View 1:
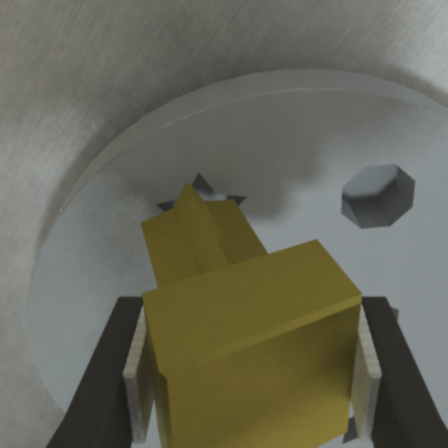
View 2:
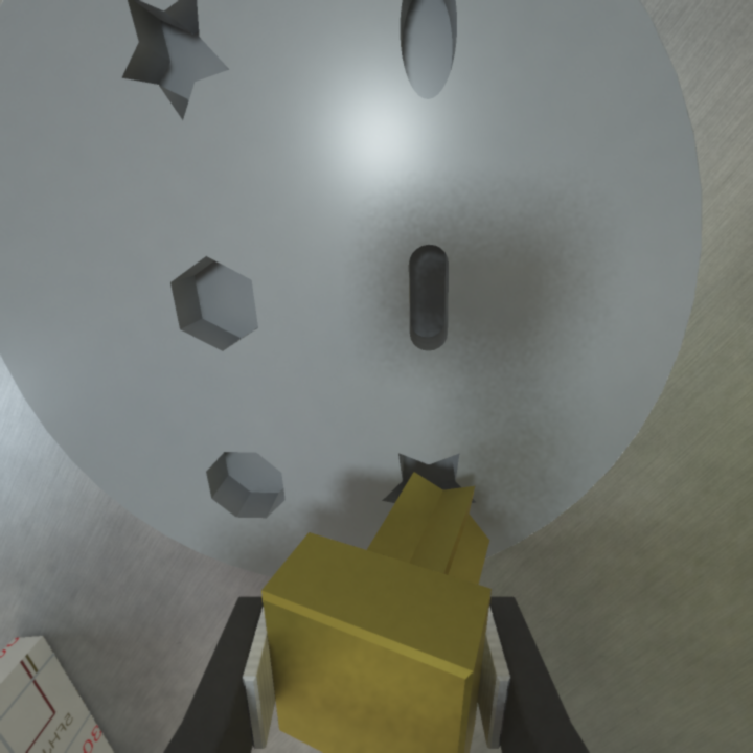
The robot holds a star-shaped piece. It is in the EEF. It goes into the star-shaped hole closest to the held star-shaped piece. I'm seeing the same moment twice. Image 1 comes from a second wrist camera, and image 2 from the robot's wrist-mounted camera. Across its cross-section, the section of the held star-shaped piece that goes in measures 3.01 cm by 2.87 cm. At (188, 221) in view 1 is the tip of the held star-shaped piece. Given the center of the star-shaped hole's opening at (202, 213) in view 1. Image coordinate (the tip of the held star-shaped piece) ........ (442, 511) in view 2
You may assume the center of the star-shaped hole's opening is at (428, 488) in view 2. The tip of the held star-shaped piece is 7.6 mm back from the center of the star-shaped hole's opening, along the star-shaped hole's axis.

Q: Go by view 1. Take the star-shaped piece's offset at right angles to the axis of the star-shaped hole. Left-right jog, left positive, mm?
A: -4.5 mm

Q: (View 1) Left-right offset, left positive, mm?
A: 4.5 mm

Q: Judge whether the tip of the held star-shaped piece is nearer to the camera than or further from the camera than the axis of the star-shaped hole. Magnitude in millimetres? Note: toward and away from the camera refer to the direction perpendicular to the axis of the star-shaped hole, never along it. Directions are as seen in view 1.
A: Nearer, 2.5 mm

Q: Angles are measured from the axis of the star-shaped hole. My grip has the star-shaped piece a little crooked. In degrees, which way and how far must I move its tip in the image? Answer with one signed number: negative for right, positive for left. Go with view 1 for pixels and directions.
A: -18°

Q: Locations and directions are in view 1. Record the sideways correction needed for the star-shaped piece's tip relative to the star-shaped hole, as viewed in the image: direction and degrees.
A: Right, 18°

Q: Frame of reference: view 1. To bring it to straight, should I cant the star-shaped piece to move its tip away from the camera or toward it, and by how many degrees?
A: Tip toward the camera, 2°

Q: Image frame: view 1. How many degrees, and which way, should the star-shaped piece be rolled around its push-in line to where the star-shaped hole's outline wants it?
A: 2° counterclockwise.

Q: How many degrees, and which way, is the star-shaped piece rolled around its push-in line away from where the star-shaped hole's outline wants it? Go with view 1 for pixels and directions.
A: 2° clockwise.

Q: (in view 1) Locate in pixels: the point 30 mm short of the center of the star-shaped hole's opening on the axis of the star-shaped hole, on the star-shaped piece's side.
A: (200, 281)

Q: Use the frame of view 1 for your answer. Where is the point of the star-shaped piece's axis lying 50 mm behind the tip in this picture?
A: (247, 355)

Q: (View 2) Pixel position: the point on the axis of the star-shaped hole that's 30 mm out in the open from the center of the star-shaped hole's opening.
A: (431, 556)

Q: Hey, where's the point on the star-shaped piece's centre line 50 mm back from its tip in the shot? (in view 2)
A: (381, 652)

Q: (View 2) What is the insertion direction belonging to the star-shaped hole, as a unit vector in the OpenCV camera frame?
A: [0.09, -0.35, 0.93]

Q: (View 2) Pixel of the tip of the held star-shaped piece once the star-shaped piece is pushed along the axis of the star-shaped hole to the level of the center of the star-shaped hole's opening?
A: (441, 496)

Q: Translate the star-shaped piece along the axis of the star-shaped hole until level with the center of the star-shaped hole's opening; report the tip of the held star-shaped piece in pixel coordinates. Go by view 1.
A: (189, 206)

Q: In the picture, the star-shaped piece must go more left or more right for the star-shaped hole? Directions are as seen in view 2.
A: More left
